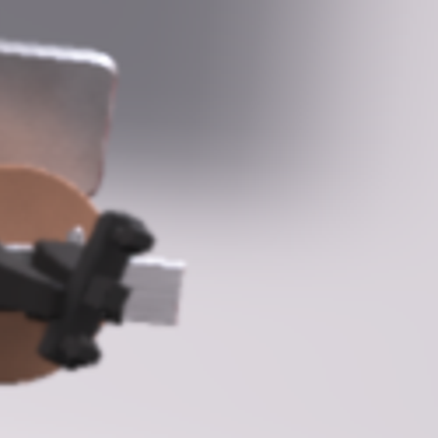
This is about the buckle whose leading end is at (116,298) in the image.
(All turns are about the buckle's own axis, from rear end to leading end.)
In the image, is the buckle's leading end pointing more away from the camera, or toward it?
toward

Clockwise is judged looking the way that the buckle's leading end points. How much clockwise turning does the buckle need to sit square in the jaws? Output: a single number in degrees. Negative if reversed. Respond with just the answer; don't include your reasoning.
17.8

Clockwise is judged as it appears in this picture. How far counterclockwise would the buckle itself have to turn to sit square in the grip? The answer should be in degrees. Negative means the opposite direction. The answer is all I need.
17.8

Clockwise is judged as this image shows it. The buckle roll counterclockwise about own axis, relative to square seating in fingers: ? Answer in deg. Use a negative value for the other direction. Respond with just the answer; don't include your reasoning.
-17.8
